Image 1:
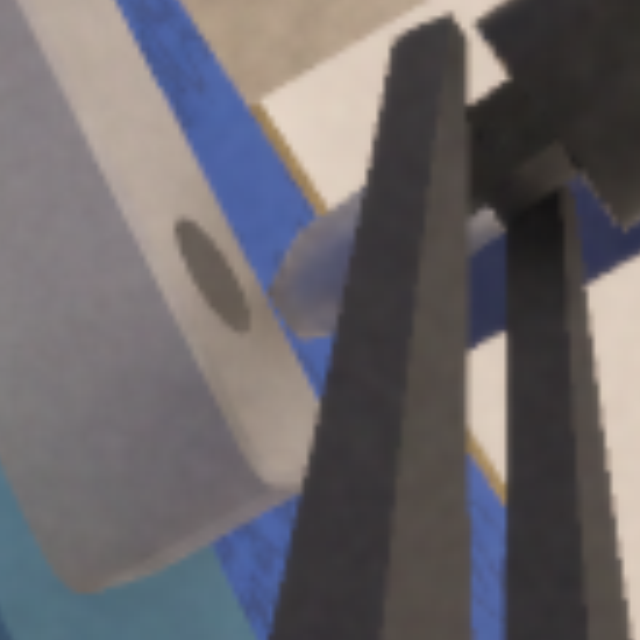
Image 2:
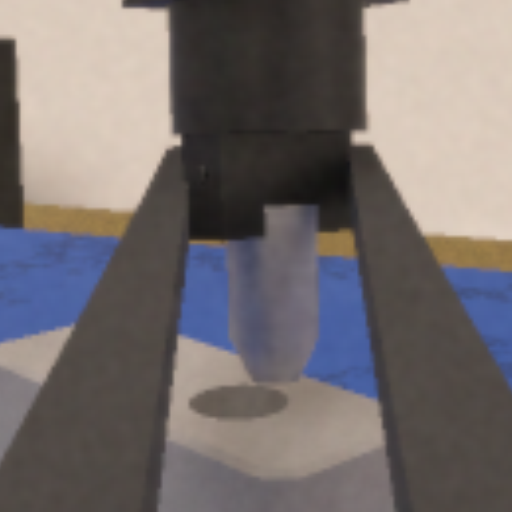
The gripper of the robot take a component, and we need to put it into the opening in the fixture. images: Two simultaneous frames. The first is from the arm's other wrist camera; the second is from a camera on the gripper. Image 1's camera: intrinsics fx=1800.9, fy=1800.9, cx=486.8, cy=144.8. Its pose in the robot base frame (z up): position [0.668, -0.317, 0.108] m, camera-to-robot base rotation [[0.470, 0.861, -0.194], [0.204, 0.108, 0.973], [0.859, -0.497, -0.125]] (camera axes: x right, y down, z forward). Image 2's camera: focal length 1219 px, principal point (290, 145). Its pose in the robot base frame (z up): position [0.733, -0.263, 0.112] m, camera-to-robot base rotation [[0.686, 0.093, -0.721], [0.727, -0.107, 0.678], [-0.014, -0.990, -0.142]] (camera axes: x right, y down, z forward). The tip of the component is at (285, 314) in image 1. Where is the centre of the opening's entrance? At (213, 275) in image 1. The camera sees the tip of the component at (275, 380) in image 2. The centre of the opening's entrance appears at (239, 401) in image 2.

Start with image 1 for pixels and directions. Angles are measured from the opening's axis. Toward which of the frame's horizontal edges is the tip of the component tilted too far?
Toward the bottom edge

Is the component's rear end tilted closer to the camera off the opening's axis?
No
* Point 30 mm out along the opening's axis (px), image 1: (543, 84)
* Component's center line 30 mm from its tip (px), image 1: (599, 90)
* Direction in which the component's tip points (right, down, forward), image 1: [-0.81, 0.58, 0.01]
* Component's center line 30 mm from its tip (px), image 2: (268, 85)
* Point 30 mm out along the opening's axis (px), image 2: (233, 118)
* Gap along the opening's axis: 3.6 mm
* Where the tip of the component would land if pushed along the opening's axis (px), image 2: (276, 414)
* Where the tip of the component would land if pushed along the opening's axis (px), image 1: (245, 337)

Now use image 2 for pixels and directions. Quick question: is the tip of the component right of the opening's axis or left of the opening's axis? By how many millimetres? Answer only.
Right, 3.8 mm

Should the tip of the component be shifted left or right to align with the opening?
Left
